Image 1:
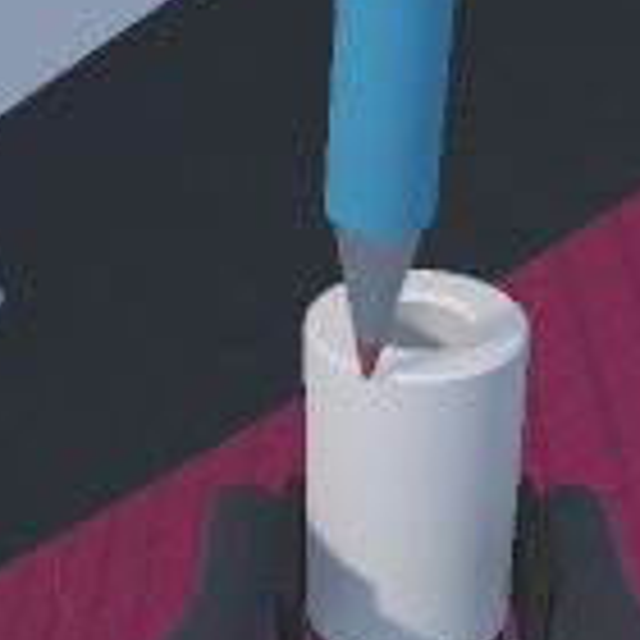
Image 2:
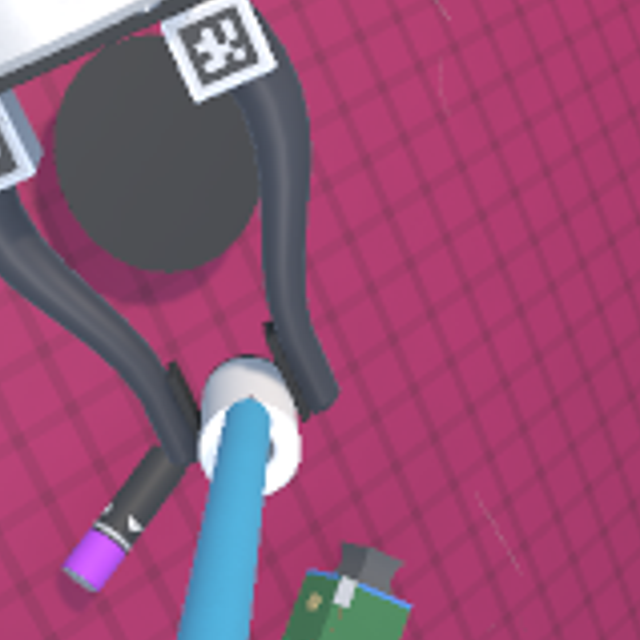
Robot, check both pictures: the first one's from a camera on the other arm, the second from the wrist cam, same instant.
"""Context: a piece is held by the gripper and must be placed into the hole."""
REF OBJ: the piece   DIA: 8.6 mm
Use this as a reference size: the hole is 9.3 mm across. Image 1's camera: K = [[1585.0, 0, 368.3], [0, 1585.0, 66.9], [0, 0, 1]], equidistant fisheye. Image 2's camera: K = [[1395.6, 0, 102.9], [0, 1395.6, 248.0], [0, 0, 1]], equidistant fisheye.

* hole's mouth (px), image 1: [417, 319]
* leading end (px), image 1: [366, 376]
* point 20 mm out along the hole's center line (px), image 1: [424, 108]
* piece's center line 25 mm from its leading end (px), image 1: [387, 98]
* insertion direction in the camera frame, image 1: [-0.02, 0.94, 0.35]
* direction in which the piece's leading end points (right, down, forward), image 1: [-0.06, 0.92, 0.38]
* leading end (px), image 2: [251, 397]
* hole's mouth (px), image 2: [249, 451]
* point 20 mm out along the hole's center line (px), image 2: [251, 488]
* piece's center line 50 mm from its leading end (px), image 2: [237, 487]
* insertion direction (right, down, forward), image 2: [0.09, -0.19, 0.98]
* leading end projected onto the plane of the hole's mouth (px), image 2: [251, 397]
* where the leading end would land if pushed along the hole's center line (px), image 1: [366, 378]

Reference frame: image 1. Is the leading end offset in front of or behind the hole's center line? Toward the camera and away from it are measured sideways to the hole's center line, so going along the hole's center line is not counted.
in front

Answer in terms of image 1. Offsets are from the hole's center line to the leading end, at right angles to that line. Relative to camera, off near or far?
Near

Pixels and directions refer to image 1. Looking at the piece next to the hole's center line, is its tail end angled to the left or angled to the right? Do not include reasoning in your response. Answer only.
right

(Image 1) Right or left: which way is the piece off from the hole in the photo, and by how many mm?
Left, 4.2 mm

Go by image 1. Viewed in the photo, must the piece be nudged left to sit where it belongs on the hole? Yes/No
No
